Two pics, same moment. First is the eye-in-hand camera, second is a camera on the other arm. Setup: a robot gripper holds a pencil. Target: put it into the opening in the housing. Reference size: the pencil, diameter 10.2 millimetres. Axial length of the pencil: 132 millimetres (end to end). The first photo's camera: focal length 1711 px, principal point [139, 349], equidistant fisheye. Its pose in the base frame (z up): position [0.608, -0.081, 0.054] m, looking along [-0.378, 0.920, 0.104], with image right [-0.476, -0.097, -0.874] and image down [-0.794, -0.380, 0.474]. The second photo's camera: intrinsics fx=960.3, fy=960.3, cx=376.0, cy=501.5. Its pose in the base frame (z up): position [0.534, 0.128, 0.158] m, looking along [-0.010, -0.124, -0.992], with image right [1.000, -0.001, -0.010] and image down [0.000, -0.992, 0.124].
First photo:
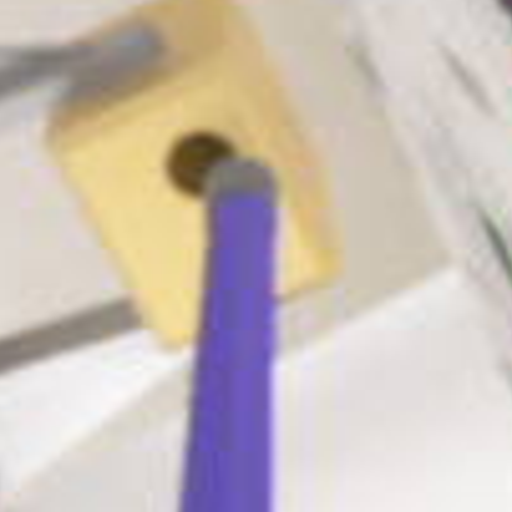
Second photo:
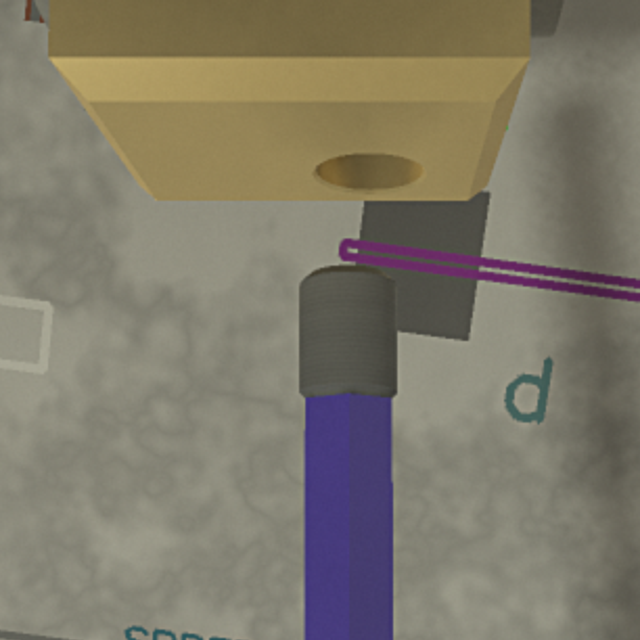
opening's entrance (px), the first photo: [202, 166]
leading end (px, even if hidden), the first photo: [242, 188]
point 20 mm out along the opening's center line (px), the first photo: [203, 219]
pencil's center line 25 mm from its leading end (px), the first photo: [238, 264]
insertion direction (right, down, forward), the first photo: [0.03, -0.44, 0.90]
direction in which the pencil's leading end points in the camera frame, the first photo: [0.08, -0.46, 0.88]
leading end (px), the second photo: [348, 277]
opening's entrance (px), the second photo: [369, 174]
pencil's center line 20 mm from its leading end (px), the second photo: [348, 467]
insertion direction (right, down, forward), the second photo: [0.00, -1.00, 0.02]
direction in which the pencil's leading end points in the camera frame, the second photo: [0.00, -1.00, 0.07]
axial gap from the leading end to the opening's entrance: 9.0 mm
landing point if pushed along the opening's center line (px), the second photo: [348, 191]
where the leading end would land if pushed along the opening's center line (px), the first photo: [240, 165]

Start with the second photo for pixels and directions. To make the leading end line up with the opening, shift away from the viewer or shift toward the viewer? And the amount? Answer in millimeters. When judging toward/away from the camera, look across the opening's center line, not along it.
4.9 mm toward

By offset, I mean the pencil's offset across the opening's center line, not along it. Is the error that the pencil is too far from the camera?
Yes

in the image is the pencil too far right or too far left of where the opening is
too far left

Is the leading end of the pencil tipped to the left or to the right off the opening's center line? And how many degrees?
0°

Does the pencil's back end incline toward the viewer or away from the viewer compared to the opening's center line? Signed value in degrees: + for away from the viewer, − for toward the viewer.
-3

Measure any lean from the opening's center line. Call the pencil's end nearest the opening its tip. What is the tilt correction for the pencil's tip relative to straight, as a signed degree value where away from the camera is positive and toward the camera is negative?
-3°
